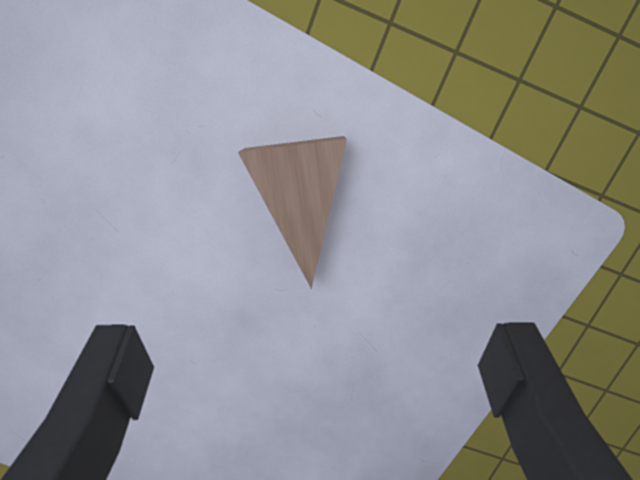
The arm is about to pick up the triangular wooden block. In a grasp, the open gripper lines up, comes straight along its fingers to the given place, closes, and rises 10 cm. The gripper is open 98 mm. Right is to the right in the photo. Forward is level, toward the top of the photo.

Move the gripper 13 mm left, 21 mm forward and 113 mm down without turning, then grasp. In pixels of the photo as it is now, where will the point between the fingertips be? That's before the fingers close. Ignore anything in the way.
[291, 194]

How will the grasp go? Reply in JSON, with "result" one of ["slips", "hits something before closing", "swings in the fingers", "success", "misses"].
{"result": "success"}
